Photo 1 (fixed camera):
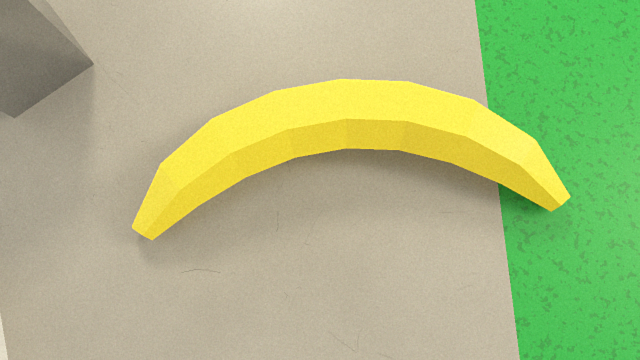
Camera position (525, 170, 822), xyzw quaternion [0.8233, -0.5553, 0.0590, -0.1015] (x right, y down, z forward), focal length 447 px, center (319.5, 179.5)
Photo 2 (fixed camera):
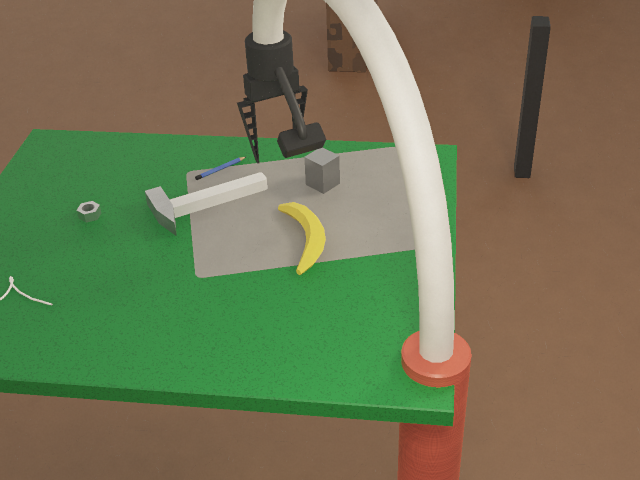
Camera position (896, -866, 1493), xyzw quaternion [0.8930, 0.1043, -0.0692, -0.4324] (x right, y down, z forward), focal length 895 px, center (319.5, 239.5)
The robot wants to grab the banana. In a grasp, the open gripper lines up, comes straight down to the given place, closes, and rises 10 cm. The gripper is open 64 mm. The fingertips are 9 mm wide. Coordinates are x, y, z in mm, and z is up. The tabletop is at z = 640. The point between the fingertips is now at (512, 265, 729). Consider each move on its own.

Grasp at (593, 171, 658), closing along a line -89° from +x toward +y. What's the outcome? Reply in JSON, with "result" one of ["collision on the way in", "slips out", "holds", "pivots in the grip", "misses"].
{"result": "collision on the way in"}

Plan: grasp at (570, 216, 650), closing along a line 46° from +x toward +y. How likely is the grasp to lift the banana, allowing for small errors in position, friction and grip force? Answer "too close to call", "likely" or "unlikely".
likely

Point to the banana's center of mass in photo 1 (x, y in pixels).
(345, 137)

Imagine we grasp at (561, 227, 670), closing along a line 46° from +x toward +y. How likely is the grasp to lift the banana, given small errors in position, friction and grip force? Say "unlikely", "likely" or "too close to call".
unlikely

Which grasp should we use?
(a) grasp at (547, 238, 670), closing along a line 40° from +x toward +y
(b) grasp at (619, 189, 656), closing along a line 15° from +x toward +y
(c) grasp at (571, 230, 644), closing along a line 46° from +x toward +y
(c)

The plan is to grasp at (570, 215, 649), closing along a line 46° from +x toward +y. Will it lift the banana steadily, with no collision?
Yes.

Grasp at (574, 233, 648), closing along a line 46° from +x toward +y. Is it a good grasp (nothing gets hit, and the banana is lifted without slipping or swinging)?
Yes.
